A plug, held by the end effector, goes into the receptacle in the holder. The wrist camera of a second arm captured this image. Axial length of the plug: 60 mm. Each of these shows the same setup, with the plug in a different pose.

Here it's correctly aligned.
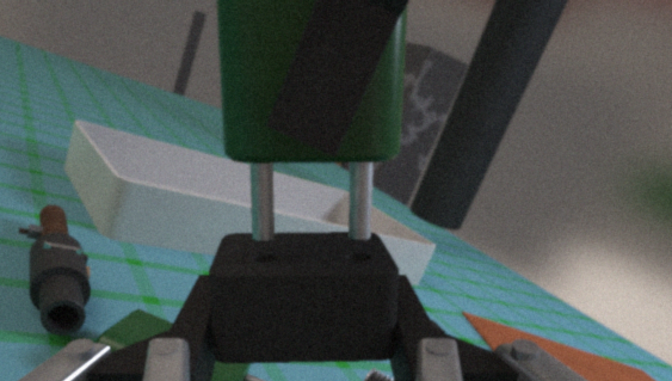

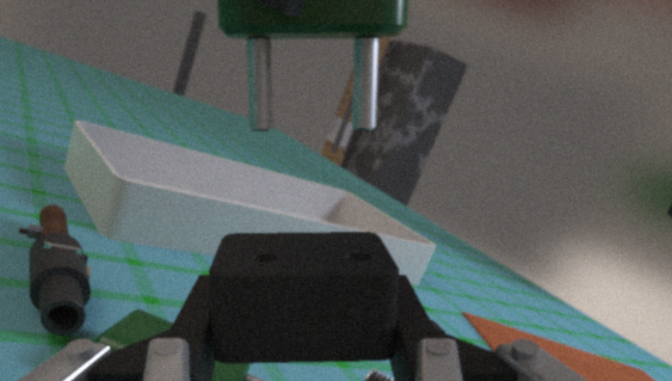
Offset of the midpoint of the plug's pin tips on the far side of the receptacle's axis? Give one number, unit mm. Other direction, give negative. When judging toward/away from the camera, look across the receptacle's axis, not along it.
0.0
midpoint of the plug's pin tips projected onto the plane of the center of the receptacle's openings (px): [312, 257]

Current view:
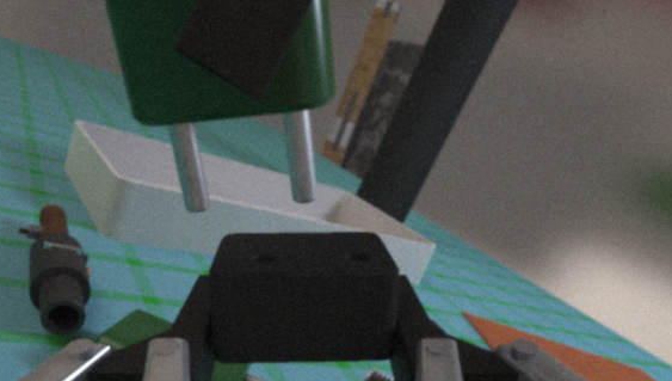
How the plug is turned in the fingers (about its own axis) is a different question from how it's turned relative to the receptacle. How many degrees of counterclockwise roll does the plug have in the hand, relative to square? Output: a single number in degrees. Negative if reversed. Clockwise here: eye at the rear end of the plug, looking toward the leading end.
-14
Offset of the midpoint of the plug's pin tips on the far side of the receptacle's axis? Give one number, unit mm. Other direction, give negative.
-10.6
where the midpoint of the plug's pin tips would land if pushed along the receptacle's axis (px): [253, 275]
